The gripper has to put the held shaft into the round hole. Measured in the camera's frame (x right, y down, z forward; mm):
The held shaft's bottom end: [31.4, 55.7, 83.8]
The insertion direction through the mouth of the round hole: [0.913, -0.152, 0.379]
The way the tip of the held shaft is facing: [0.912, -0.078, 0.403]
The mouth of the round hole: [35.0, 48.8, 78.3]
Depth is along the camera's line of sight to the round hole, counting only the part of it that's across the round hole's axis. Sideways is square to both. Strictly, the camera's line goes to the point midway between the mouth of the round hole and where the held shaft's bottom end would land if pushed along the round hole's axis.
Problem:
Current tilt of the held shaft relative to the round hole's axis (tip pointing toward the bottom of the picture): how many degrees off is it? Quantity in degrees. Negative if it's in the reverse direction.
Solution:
2.2
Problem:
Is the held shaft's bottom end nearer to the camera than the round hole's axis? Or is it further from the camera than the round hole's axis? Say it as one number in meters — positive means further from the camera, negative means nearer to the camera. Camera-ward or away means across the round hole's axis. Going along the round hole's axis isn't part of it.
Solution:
0.0093
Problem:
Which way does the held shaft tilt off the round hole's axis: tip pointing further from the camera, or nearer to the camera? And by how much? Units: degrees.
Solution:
3.9° further
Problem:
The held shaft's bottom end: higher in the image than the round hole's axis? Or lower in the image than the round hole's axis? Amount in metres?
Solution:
0.0002 m lower
